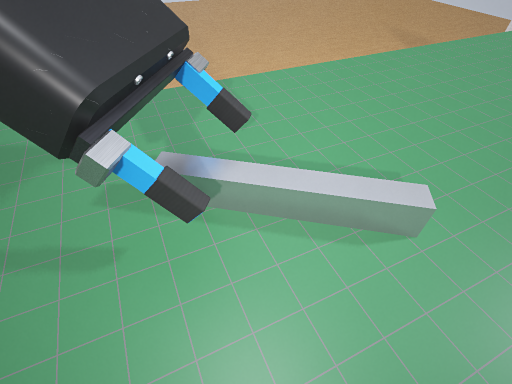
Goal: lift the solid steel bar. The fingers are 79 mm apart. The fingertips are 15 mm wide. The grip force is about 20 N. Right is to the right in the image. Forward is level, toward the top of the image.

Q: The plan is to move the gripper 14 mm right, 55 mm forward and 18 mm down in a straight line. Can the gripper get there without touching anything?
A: No.
